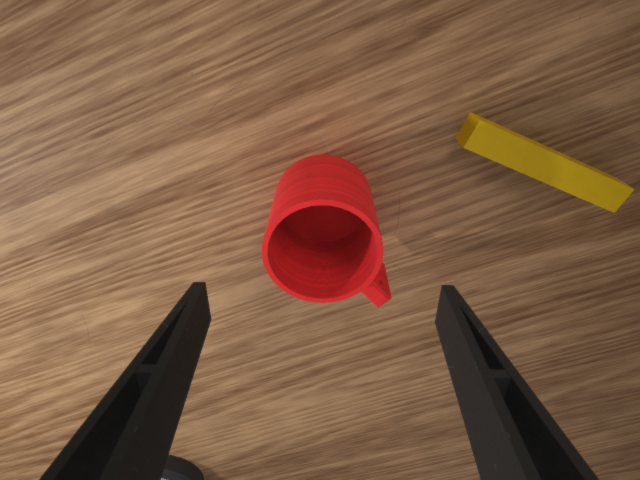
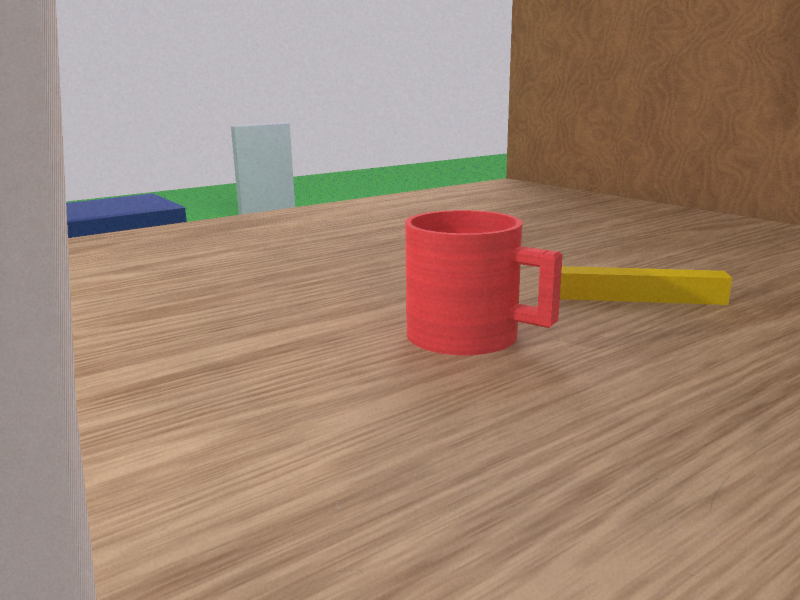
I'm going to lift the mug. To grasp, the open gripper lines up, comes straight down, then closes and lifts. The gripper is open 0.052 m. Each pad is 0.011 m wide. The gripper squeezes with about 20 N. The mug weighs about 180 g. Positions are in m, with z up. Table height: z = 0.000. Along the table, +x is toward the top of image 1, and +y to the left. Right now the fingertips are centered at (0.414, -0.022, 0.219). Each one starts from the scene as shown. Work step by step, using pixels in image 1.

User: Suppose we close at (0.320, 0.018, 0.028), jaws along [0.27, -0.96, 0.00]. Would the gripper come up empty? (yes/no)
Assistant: Open fingertips: (235, 246) and (302, 230)
Their height above the table: 0.028 m
Way in: clear.
The fingers overlap it by 0.048 m from their tips.
Width at the pads: 0.005 m
Once gripped, the pads press on it about 10° from head-on.
Weight: about 180 g
Center of mass: (328, 226), 0.037 m horizontally from the middle of where it's gripped
The pads can hold that.
Answer: no

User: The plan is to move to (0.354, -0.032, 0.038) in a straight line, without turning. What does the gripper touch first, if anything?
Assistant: Path of the gripper's tip: (323, 302) to (339, 201)
Height above the table: 0.219 m to 0.038 m
After 0.151 m, a finger hits the mug at (288, 209).
Answer: The mug

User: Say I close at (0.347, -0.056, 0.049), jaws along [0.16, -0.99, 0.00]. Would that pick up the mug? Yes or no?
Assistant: Open fingertips: (336, 224) and (416, 214)
Their height above the table: 0.049 m
Way in: clear.
The fingers overlap it by 0.027 m from their tips.
Width at the pads: 0.005 m
Once gripped, the pads press on it head-on.
Weight: about 180 g
Center of mass: (328, 226), 0.033 m horizontally from the middle of where it's gripped
The pads can hold that.
Answer: Yes

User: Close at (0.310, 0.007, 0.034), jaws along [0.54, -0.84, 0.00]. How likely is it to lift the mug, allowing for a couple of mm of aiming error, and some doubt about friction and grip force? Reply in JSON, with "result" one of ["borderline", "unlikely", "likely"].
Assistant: Open fingertips: (255, 270) and (314, 237)
Their height above the table: 0.034 m
Way in: clear.
The fingers overlap it by 0.042 m from their tips.
Width at the pads: 0.006 m
Once gripped, the pads press on it about 10° from head-on.
Weight: about 180 g
Center of mass: (328, 226), 0.035 m horizontally from the middle of where it's gripped
The pads can hold that.
Answer: {"result": "likely"}

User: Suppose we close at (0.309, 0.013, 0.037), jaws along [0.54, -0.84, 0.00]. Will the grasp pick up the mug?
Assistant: Open fingertips: (246, 272) and (305, 240)
Their height above the table: 0.037 m
Way in: clear.
The fingers overlap it by 0.039 m from their tips.
Width at the pads: 0.004 m
Once gripped, the pads press on it head-on.
Weight: about 180 g
Center of mass: (328, 226), 0.036 m horizontally from the middle of where it's gripped
The pads can hold that.
Answer: Yes

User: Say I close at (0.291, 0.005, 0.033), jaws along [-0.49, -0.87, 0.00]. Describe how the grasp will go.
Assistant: Open fingertips: (257, 260) and (318, 289)
Their height above the table: 0.033 m
Way in: clear.
Between the pads: nothing. They close 0.010 m to the side of it.
Answer: The fingers miss it, and close on air.
